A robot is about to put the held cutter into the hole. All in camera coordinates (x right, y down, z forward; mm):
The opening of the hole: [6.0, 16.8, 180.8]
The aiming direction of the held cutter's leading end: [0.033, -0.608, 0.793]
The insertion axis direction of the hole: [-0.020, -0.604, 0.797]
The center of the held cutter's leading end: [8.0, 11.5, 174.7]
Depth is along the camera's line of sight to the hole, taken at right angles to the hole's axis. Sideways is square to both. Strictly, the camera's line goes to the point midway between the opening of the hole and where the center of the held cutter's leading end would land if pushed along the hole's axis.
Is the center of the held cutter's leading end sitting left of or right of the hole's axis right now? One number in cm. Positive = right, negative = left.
0.26

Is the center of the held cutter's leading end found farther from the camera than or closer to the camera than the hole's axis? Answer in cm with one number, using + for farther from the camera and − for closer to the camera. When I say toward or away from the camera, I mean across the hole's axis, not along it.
-0.77

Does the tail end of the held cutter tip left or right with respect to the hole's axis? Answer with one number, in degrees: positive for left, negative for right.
3.1
